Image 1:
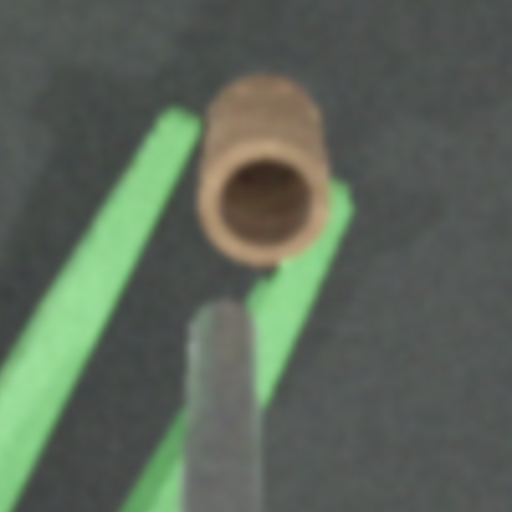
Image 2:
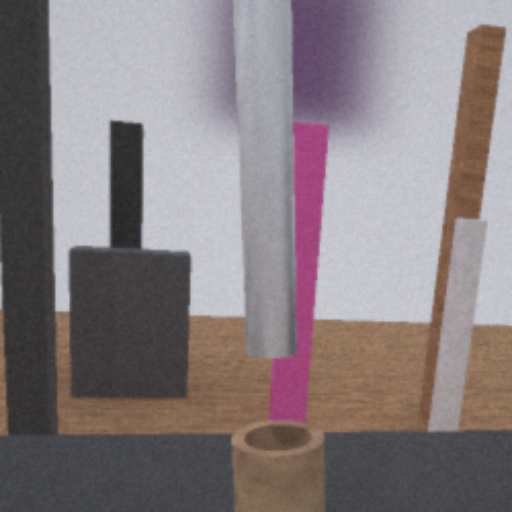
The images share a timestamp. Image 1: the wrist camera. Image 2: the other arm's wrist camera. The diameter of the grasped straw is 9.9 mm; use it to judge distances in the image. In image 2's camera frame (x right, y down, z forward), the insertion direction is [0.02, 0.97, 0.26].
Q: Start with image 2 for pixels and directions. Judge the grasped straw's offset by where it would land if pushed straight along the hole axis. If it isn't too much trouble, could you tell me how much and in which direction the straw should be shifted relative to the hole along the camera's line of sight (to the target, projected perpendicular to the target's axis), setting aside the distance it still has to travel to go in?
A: 13 mm away from the camera
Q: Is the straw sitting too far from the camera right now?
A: No
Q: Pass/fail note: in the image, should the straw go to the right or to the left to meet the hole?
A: To the right
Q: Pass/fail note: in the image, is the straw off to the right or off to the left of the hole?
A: Off to the left
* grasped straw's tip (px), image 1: (225, 330)
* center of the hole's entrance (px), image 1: (265, 203)
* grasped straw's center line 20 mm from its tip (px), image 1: (223, 392)
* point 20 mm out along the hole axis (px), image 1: (267, 249)
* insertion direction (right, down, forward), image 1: [0.02, -0.35, 0.93]
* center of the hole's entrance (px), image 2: (278, 437)
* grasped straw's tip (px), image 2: (271, 352)
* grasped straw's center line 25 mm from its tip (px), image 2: (268, 222)
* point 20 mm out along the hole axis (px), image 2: (275, 352)
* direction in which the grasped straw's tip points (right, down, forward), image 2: [0.02, 0.97, 0.26]
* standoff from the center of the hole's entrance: 0.023 m
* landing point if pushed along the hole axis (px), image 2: (274, 461)
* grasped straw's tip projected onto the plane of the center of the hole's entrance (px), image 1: (227, 270)
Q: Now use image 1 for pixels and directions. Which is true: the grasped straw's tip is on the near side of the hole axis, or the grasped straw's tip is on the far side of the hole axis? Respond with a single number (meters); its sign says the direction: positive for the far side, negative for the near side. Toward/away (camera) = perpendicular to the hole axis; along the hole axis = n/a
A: +0.012
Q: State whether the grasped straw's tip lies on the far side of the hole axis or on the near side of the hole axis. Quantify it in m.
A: far side, 0.012 m
